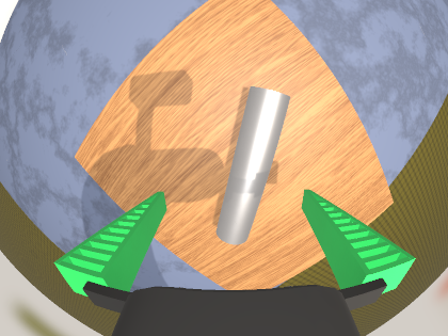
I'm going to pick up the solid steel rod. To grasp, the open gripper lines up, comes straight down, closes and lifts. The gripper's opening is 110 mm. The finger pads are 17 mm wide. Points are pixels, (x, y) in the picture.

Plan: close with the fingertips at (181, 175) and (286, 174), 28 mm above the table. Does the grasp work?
No.
